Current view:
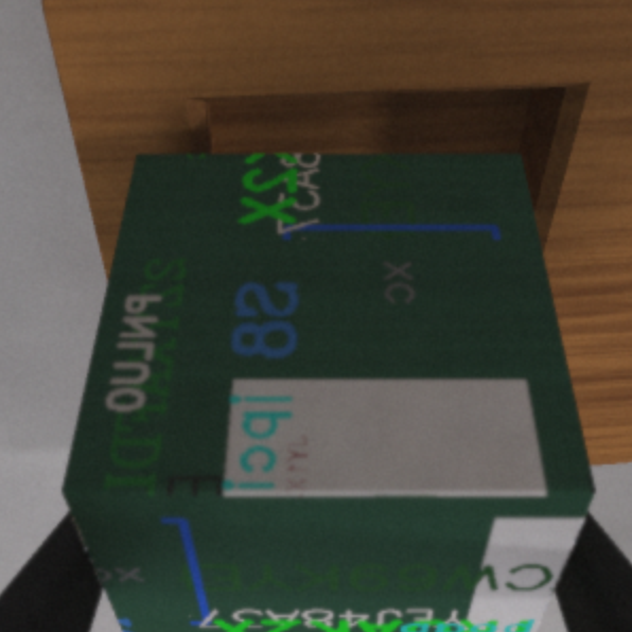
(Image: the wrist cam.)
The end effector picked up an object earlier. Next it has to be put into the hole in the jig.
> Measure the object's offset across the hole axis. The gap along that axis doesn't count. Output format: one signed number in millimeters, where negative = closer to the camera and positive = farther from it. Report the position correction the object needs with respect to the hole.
1.7

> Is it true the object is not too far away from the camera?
Yes

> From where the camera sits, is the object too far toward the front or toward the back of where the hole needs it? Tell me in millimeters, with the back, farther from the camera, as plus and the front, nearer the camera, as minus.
-1.7 mm

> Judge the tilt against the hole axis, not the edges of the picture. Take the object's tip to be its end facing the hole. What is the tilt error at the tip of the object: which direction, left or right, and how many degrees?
Right, 5°

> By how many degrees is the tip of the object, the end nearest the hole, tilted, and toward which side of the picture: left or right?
5° to the right

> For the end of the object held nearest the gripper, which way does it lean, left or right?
left

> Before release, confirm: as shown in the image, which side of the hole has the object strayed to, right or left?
Left
